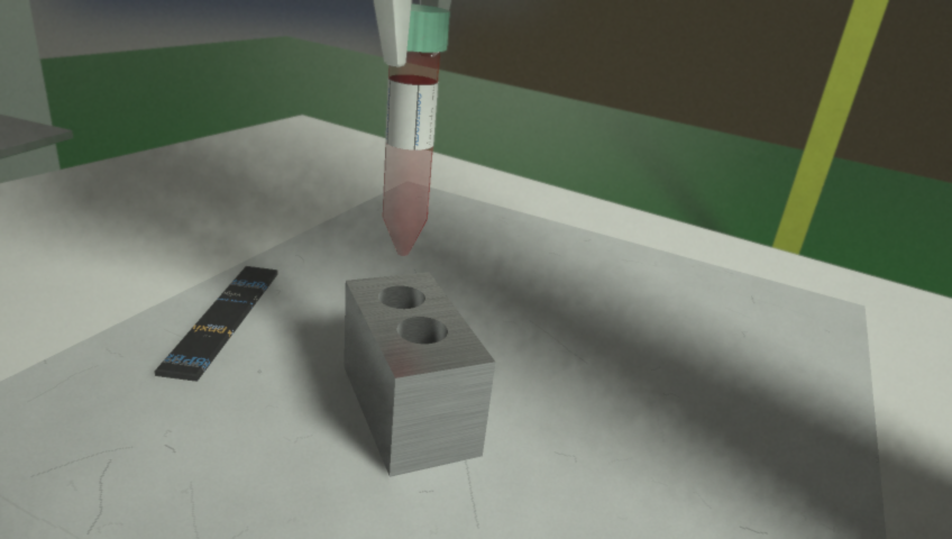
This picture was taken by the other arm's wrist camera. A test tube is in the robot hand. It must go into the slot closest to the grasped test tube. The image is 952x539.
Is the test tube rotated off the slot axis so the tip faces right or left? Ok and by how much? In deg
0.0°
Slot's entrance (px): (401, 297)
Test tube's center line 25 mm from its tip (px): (406, 186)
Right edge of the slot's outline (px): (425, 298)
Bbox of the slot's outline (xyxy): [378, 285, 425, 309]
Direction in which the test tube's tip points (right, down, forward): [-0.10, 0.89, 0.45]
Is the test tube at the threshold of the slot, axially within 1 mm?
No
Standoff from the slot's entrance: 18.0 mm
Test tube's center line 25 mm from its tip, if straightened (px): (406, 186)
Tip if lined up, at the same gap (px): (404, 252)
